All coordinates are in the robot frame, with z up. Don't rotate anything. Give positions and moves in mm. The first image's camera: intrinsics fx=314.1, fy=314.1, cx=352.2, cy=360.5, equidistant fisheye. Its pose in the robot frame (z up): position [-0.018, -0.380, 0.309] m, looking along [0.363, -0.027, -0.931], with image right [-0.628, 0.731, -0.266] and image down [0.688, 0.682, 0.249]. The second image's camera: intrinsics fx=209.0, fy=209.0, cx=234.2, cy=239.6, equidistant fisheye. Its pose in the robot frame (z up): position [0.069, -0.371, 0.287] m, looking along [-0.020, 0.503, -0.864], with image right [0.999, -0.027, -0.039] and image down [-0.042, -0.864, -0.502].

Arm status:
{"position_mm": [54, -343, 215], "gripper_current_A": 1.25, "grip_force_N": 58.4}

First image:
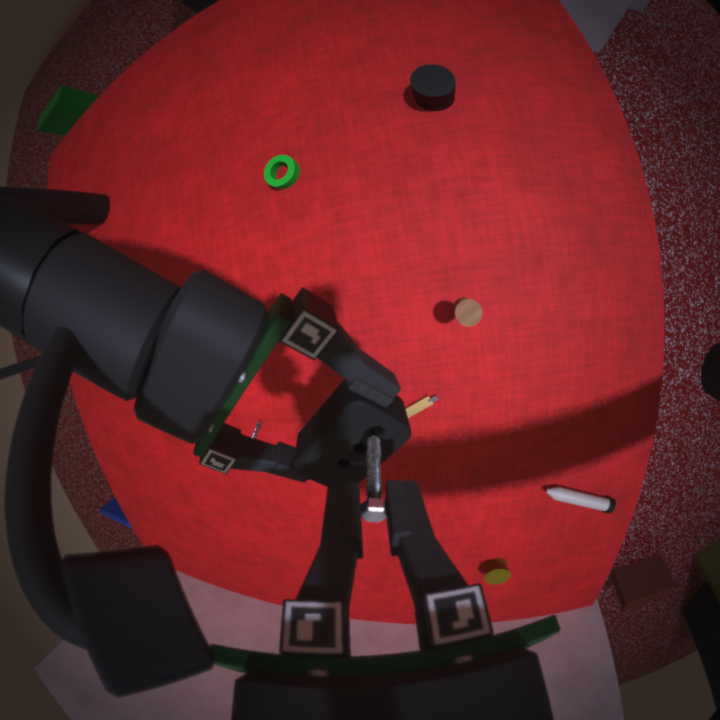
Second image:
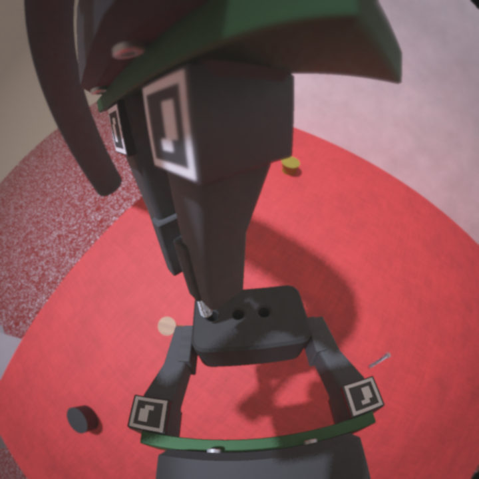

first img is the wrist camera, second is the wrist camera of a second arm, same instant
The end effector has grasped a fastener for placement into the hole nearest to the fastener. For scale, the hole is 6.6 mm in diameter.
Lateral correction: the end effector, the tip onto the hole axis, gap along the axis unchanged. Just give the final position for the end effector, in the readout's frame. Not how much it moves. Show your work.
Now at [54, -343, 215]
Move by [1, 4, -2]
x: 54 + 1 = 55
y: -343 + 4 = -339
z: 215 - 2 = 213
Answer: [55, -339, 213]
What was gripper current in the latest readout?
1.25 A
